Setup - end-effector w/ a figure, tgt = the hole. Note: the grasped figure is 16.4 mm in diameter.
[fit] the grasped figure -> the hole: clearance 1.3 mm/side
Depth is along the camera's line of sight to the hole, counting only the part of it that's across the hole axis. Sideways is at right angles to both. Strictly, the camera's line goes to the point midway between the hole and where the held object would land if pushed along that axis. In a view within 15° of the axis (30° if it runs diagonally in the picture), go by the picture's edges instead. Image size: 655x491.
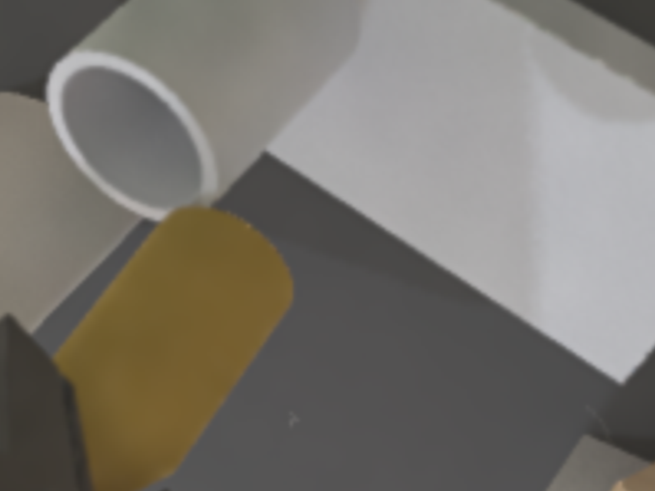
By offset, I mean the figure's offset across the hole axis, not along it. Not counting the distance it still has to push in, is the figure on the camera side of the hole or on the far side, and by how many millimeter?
On the far side, 2.5 mm.
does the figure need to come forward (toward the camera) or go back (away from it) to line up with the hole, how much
forward, 2.5 mm
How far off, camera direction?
2.5 mm too far from the camera.
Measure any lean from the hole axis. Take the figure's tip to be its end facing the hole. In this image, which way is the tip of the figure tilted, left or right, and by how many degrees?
Left, 4.7 degrees
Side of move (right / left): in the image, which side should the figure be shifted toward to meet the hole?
Left
